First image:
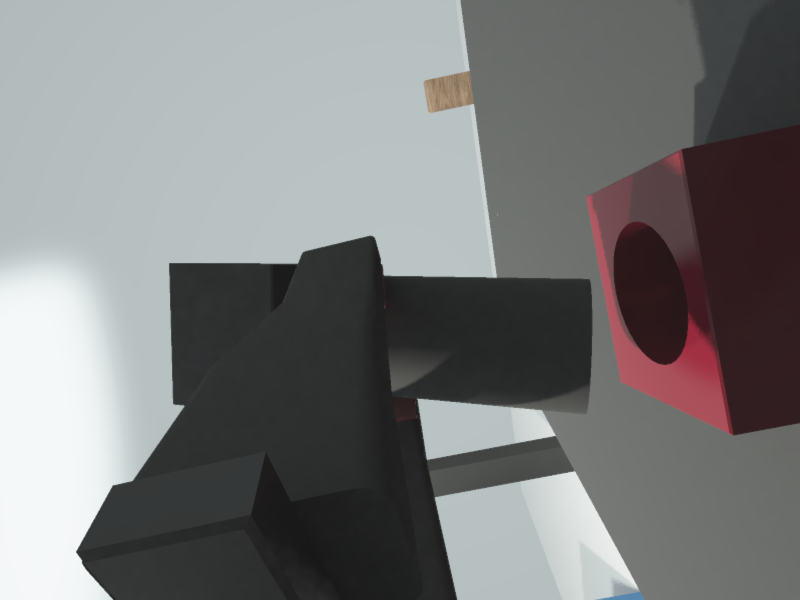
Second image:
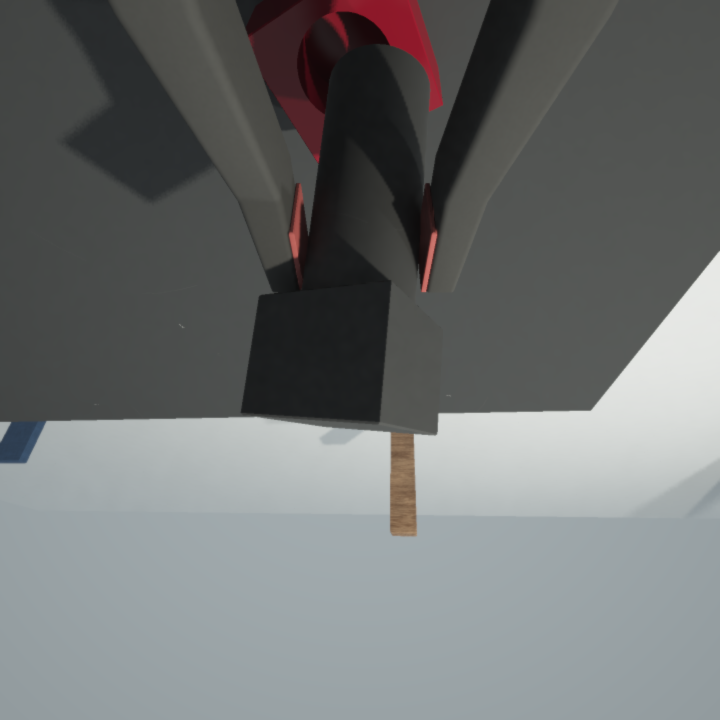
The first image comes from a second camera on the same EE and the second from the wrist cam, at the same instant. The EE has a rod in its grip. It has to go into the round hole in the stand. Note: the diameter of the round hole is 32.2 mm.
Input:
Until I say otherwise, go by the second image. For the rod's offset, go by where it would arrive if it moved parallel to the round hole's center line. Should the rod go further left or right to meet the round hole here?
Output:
left

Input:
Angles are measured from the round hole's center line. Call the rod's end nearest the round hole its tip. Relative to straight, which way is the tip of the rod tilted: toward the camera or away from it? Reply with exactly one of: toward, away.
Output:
toward

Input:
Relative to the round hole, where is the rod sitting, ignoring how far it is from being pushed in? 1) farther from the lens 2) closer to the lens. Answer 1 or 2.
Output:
2

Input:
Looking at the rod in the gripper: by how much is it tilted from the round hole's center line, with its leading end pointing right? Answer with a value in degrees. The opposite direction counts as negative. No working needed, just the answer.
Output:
2

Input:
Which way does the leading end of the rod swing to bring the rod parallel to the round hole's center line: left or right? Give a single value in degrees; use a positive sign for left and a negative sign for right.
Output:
2
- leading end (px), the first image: [586, 346]
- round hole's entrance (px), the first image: [645, 293]
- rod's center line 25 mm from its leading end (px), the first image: [479, 340]
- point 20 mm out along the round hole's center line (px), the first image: [556, 310]
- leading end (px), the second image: [379, 92]
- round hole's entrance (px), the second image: [345, 71]
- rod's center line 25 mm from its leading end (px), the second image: [372, 161]
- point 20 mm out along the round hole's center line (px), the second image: [342, 102]
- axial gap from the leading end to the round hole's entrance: 13.2 mm
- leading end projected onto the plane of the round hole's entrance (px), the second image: [380, 72]
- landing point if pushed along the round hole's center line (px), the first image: [643, 335]

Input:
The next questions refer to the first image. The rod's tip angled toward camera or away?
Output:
toward
